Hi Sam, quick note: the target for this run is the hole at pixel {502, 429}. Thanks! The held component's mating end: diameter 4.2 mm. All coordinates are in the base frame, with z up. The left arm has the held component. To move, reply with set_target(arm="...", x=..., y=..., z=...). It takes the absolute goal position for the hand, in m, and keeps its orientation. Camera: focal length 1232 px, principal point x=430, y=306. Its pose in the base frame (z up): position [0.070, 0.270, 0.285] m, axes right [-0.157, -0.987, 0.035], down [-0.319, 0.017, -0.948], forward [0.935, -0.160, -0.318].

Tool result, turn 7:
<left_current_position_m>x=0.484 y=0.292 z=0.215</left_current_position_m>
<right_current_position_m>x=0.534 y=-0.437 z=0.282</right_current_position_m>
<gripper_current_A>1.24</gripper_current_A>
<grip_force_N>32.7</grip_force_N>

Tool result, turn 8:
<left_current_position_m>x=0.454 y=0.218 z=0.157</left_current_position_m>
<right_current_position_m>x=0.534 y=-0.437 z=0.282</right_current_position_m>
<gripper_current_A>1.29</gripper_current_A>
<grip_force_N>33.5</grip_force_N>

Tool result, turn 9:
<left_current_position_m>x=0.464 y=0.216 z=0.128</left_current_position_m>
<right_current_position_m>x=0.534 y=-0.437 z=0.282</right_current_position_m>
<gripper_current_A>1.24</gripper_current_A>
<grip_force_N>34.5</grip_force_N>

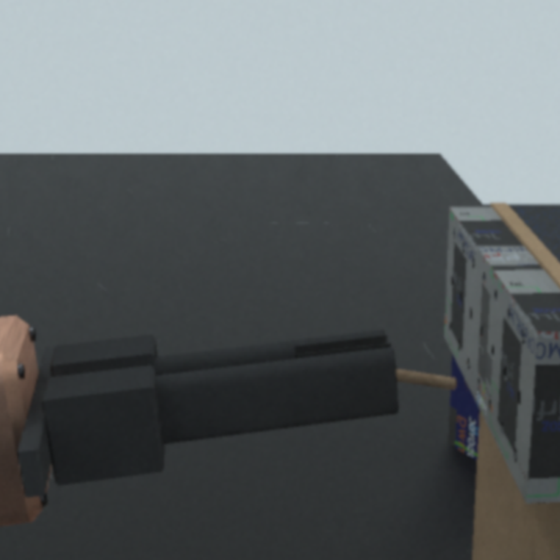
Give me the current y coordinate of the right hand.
-0.437

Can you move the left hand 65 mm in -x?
set_target(arm="left", x=0.399, y=0.216, z=0.128)

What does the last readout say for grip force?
34.5 N
